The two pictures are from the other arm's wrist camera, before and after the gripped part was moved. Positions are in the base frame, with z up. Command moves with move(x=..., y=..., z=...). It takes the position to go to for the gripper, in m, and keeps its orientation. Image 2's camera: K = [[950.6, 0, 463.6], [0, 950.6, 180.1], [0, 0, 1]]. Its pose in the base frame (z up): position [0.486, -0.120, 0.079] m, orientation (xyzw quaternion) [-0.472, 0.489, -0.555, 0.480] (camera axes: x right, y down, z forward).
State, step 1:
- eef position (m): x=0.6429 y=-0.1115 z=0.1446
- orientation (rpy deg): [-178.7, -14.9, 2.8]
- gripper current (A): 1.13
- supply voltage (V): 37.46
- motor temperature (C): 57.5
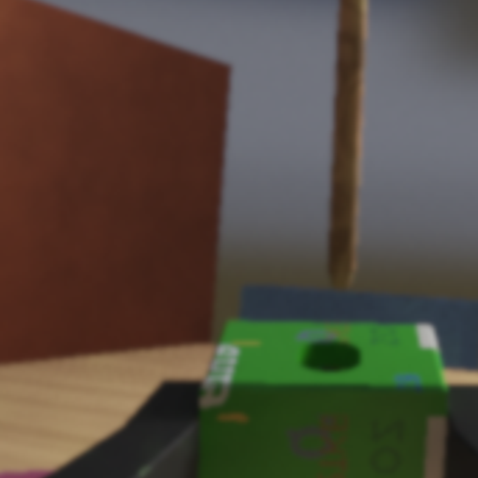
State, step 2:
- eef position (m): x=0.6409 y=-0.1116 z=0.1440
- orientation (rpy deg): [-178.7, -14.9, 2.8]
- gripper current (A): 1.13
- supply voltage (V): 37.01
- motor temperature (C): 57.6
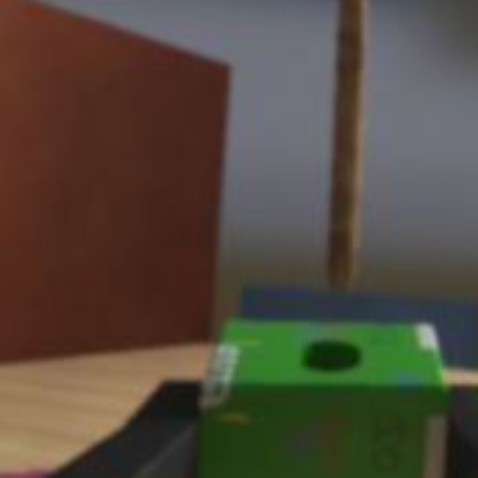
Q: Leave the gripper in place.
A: move(x=0.6409, y=-0.1116, z=0.1440)
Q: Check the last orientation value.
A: [-178.7, -14.9, 2.8]
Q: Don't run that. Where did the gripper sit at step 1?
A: x=0.6429 y=-0.1115 z=0.1446
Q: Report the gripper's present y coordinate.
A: -0.1116
